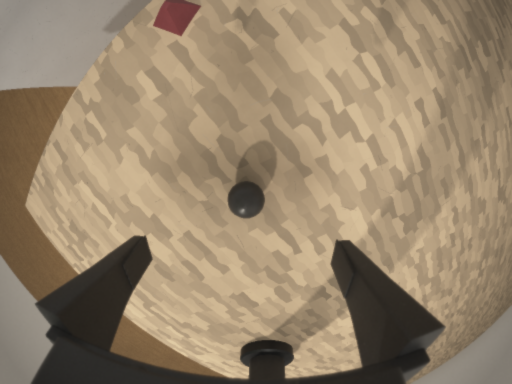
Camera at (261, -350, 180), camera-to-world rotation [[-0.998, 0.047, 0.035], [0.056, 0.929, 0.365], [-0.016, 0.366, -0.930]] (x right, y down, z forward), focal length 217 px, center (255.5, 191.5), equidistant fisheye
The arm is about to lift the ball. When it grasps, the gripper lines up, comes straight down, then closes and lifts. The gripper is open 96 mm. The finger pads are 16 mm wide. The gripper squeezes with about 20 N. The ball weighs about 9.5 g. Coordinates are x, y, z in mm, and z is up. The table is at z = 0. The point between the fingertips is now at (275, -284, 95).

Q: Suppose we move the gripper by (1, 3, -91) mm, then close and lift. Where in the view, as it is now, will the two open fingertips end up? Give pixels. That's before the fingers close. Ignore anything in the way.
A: (193, 191) and (301, 192)

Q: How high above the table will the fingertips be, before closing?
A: 5 mm

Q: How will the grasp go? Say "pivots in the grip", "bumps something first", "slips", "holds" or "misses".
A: holds
